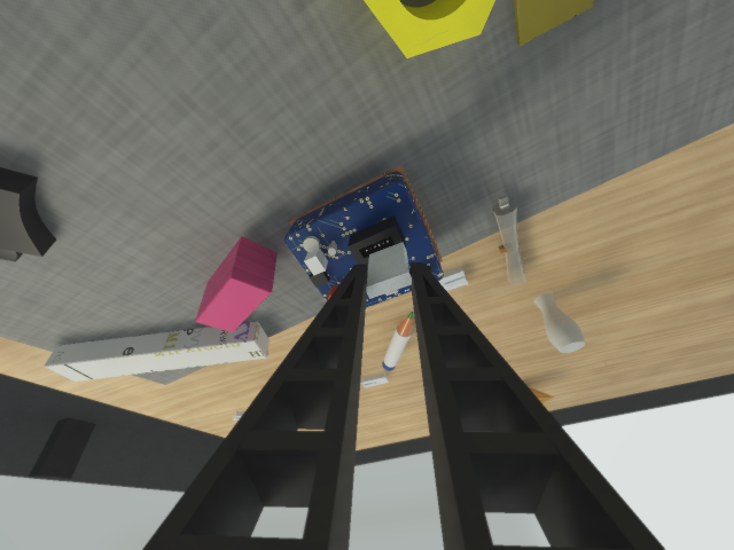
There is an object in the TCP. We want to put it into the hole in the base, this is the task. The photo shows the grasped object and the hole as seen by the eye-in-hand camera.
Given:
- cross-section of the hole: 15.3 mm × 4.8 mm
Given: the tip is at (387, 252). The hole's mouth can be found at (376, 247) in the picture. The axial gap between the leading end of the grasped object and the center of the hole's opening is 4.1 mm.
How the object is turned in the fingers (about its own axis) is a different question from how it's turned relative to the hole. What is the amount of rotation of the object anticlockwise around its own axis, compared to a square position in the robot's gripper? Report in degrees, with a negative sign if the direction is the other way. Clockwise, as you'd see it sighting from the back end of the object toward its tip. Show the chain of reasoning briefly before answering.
Across its tip, its midline runs from (371, 258) to (404, 246)
Square in the fingers, that would run from (370, 253) to (405, 252)
So it's rolled about 21° anticlockwise
Final answer: 21

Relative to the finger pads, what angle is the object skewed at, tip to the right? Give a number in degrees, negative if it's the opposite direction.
0

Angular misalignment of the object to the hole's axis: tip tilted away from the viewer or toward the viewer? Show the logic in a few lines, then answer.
If it were straight, the object would be seen about 29° from end-on
It's seen about 26° from end-on
Its back end leans 29 - 26 = 3° toward the viewer, so its tip points away from the viewer
Final answer: Away

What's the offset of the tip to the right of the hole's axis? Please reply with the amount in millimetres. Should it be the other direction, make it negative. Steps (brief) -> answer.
Tip at (387, 252), hole at (376, 247)
Gap along the axis ≈ 4.1 mm
Pushed straight in, it lands at (387, 248)
Its miss has a component of 10.8 px to the right
Scale that way ≈ 2.33 px/mm
Offset = 10.8 / 2.33 = 4.6 mm
Final answer: 4.6

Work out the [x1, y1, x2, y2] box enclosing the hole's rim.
[358, 236, 395, 258]

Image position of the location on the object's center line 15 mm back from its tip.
(388, 269)

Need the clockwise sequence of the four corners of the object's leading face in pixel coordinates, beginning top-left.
(369, 254), (402, 241), (406, 250), (373, 263)
